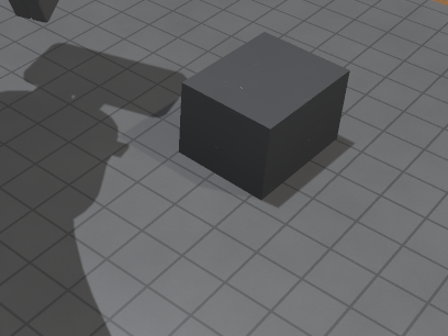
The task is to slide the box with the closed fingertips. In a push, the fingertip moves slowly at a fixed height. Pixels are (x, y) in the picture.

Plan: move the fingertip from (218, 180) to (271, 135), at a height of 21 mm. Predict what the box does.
It slides, and turns counterclockwise by about 20° (seen from above).
